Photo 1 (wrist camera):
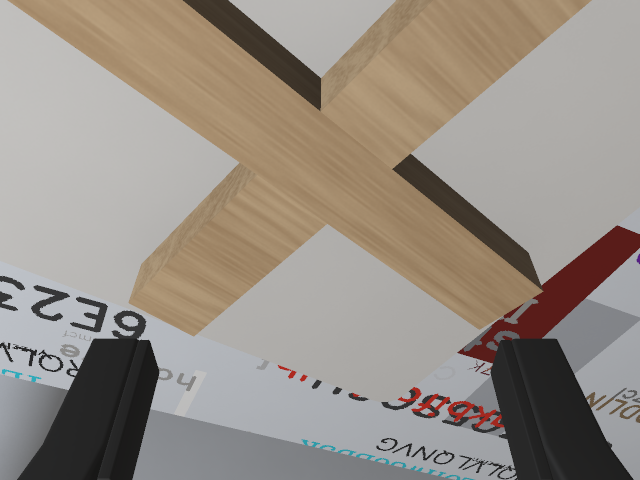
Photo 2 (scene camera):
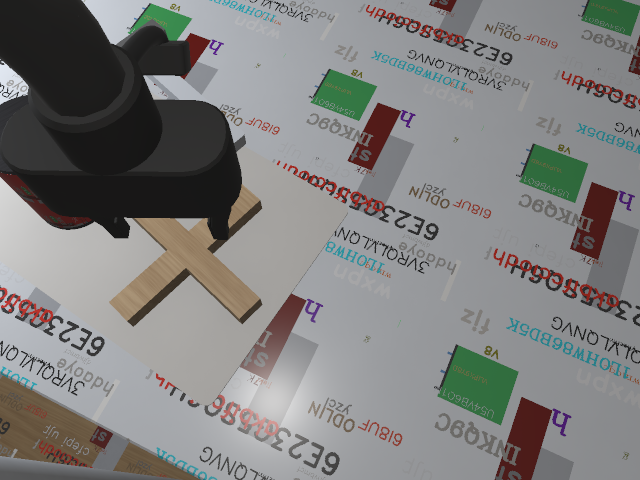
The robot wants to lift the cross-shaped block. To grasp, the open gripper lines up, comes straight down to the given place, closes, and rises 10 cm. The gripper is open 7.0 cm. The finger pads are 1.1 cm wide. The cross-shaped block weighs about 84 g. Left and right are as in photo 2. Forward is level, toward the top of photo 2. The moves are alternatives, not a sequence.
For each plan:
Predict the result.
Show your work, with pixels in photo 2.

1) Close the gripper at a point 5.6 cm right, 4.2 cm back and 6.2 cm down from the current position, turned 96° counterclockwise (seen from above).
Open fingertips: (245, 267) and (248, 343)
Their height above the table: 1.0 cm
Way in: clear.
The fingers overlap it by 0.8 cm from their tips.
They meet a corner or a slope.
That's too steep for friction to hold.
Answer: It slips out as the fingers close.

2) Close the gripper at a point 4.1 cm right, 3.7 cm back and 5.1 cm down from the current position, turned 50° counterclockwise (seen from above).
Open fingertips: (199, 324) and (255, 267)
Their height above the table: 2.1 cm
Way in: clear.
Between the pads: nothing. They close 0.3 cm short of it.
Answer: The fingers miss it, and close on air.

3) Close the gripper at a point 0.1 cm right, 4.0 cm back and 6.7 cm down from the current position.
Open fingertips: (147, 303) and (224, 304)
Their height above the table: 0.5 cm
Way in: a finger hits the cross-shaped block at (225, 295).
Answer: A finger hits the cross-shaped block on the way in.

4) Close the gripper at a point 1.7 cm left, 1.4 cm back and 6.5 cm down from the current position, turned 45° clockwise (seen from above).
Open fingertips: (145, 251) and (192, 302)
Their height above the table: 0.8 cm
Way in: clear.
The fingers overlap it by 1.1 cm from their tips.
Width at the pads: 2.5 cm
Once gripped, the pads press on it head-on.
Weight: about 84 g
Center of mass: (189, 253), 2.8 cm horizontally from the middle of where it's gripped
The pads can hold that.
Answer: It's held firmly, and lifts cleanly.

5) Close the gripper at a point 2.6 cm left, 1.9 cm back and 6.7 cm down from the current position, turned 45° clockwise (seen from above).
Open fingertips: (135, 256) and (182, 308)
Their height above the table: 0.6 cm
Way in: clear.
The fingers overlap it by 1.3 cm from their tips.
Width at the pads: 2.5 cm
Once gripped, the pads press on it head-on.
Weight: about 84 g
Center of mass: (189, 253), 3.8 cm horizontally from the middle of where it's gripped
The pads can hold that.
Answer: It's held firmly, and lifts cleanly.
